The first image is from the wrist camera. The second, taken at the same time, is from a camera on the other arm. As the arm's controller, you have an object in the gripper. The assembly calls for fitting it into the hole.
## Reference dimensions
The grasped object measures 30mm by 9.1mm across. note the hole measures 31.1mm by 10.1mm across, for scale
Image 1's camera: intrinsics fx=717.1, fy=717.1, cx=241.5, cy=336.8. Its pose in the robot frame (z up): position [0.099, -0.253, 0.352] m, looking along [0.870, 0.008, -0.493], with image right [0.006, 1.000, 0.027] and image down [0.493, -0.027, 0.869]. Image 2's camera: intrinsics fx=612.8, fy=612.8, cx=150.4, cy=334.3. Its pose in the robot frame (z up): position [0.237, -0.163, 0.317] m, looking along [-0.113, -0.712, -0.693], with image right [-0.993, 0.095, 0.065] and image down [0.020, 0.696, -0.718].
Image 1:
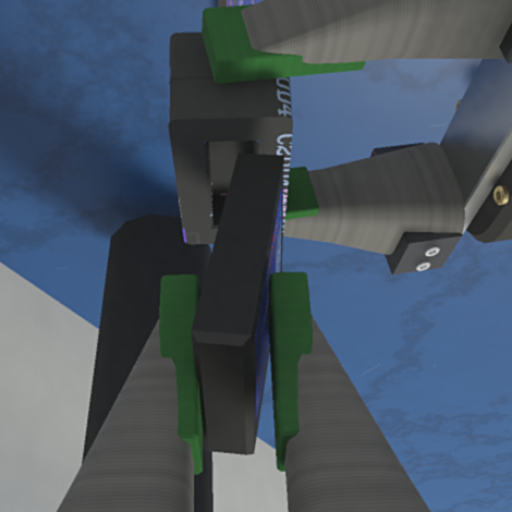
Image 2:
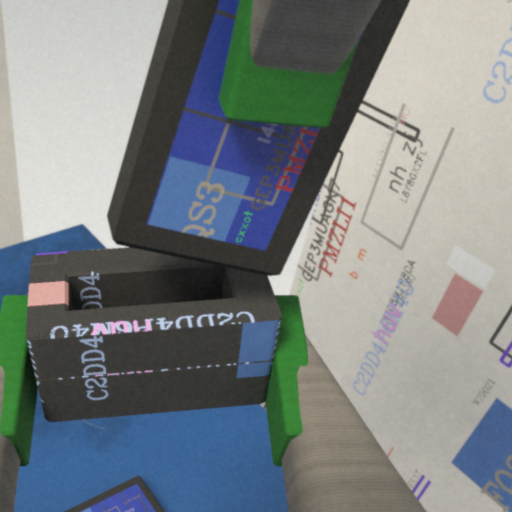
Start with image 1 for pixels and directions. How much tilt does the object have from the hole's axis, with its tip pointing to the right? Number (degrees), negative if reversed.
+9
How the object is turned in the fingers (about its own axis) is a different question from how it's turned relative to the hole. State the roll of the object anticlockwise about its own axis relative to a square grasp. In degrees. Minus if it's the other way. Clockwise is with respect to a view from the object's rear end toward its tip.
+1
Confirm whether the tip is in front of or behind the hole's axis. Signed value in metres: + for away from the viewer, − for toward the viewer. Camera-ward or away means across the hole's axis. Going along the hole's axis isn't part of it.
-0.0068
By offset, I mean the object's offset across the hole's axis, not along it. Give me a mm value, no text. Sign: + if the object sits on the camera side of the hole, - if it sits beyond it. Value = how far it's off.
6.8
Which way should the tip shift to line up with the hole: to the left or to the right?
Left
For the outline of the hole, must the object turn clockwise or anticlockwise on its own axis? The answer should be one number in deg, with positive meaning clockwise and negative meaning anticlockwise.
+2
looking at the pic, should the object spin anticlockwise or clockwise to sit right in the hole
clockwise
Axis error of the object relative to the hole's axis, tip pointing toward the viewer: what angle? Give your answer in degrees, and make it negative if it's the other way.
-20
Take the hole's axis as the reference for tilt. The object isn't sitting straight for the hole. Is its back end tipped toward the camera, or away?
Toward
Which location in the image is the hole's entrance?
(232, 188)
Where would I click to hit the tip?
(262, 213)
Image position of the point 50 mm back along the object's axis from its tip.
(225, 394)
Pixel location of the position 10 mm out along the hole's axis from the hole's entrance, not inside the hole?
(233, 225)
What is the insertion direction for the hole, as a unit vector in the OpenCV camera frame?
[-0.03, -0.91, 0.42]
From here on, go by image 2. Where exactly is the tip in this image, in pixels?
(191, 251)
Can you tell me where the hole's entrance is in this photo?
(149, 284)
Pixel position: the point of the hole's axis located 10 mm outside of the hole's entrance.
(148, 242)
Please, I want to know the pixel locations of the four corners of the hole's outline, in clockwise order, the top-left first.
(68, 274), (224, 262), (234, 295), (68, 308)
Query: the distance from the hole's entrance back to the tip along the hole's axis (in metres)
0.0118 m
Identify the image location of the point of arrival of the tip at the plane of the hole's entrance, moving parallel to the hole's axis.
(190, 303)
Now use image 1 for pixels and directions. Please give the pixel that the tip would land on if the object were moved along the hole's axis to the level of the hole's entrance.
(260, 168)
